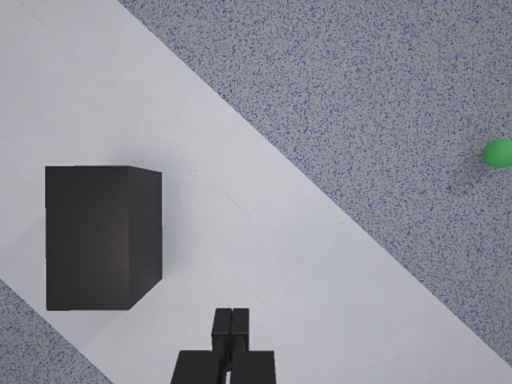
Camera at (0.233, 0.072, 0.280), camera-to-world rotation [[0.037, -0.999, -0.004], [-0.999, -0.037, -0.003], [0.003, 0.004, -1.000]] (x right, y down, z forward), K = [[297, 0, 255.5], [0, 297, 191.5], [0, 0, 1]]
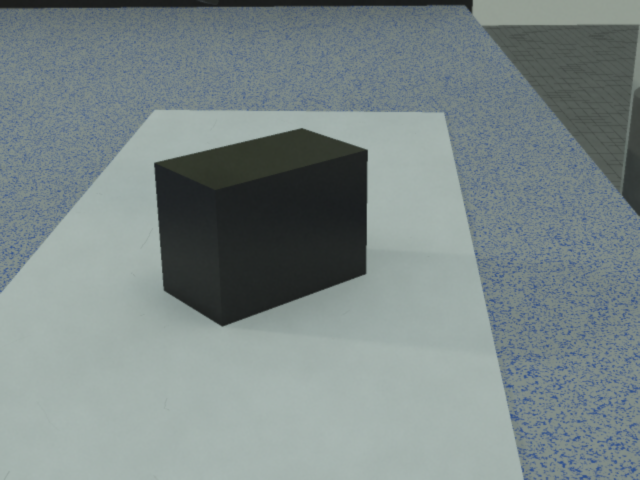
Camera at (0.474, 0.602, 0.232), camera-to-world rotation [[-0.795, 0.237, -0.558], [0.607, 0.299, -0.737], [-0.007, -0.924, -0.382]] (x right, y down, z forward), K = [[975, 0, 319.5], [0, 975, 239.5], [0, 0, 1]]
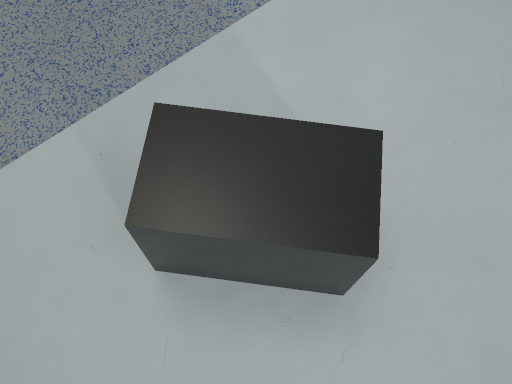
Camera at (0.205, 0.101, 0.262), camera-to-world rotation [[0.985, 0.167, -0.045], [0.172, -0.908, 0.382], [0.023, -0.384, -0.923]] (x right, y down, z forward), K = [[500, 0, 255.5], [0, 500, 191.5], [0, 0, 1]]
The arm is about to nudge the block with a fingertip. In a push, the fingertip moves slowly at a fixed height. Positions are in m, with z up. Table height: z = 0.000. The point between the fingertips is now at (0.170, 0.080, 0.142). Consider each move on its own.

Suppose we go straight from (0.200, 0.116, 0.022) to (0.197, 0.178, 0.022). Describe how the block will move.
It slides along with almost no turn.

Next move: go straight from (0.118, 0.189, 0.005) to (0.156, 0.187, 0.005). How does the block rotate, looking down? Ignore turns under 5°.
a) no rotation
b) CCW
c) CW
a

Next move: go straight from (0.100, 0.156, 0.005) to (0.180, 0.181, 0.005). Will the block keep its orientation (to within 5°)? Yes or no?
Yes

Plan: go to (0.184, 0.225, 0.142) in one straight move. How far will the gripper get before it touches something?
All the way

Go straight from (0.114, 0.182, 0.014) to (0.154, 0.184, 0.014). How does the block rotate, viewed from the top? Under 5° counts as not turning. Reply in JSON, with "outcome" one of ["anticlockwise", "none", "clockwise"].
{"outcome": "none"}

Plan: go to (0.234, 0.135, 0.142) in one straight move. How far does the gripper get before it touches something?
All the way

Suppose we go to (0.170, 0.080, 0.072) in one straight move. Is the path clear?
Yes
